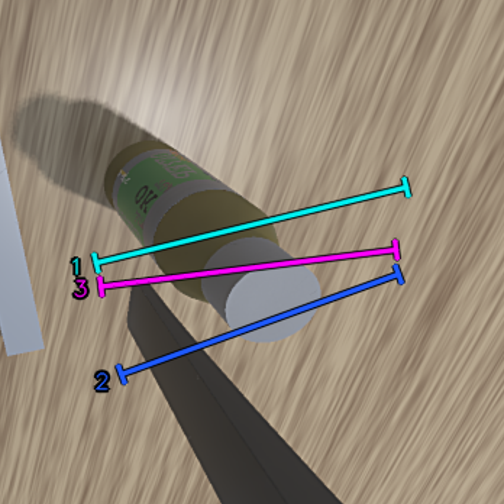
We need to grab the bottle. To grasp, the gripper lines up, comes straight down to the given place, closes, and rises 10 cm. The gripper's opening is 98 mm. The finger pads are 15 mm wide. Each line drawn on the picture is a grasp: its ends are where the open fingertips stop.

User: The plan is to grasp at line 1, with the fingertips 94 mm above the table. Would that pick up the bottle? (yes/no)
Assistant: no
